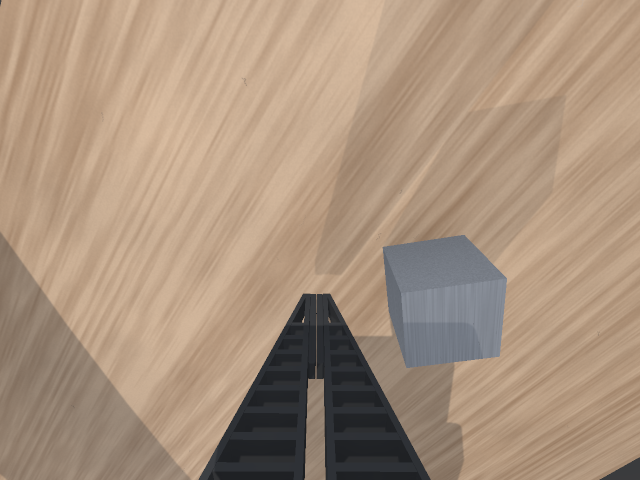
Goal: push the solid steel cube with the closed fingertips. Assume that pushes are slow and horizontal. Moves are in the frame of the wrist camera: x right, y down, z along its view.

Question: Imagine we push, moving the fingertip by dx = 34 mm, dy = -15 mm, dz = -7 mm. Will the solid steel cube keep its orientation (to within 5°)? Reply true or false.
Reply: false

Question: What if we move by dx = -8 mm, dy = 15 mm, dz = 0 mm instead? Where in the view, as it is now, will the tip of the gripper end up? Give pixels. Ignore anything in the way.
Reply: (297, 338)

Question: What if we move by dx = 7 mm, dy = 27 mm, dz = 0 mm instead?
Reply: (334, 367)
